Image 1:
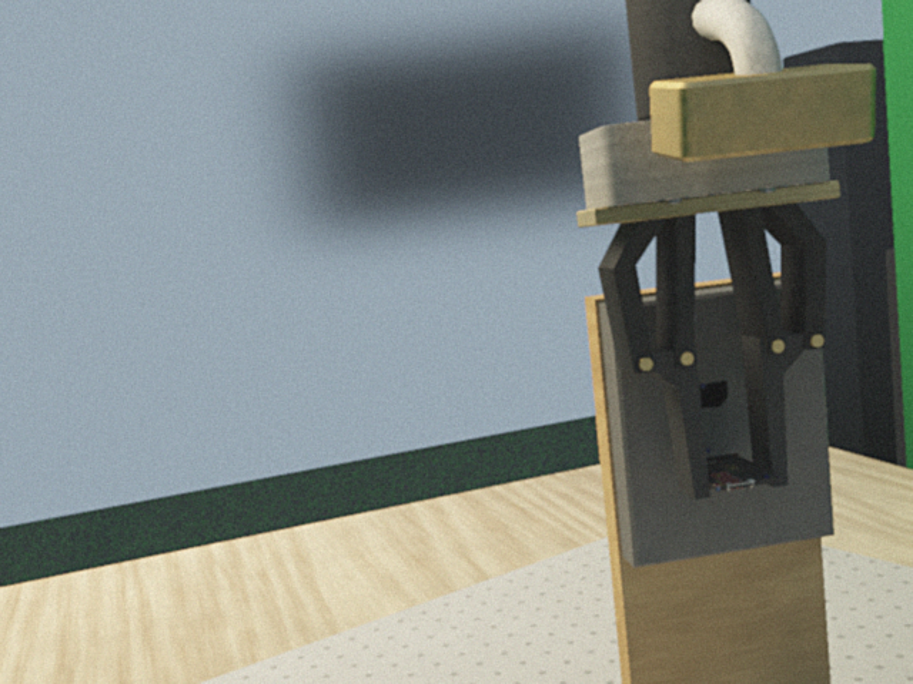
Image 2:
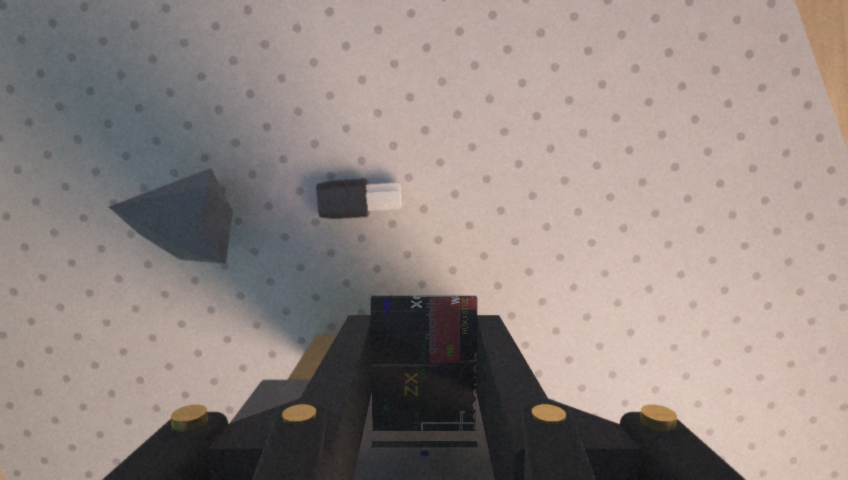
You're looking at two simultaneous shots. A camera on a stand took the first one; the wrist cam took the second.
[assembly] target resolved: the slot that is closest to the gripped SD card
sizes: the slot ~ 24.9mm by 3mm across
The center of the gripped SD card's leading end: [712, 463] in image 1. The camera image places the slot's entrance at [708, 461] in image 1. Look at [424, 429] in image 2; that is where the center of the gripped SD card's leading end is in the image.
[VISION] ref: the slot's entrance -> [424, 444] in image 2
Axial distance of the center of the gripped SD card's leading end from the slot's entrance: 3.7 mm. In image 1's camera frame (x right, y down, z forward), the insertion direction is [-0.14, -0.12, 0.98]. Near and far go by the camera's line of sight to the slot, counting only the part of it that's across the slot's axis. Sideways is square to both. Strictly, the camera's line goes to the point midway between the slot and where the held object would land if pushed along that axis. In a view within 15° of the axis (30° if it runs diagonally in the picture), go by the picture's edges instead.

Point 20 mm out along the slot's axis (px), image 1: [729, 473]
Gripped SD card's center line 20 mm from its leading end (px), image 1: [734, 476]
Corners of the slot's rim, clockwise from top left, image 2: [372, 440], [476, 440], [478, 447], [371, 447]
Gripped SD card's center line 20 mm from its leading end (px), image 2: [423, 347]
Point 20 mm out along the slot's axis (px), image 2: [424, 362]
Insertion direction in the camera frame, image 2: [0.00, 0.99, 0.14]
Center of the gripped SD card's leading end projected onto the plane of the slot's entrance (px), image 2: [424, 443]
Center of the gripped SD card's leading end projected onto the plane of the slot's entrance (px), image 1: [709, 461]
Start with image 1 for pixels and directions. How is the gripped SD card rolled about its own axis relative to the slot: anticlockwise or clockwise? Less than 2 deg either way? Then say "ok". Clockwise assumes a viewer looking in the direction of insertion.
ok
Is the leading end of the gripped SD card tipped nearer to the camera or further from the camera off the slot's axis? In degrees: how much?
0 deg
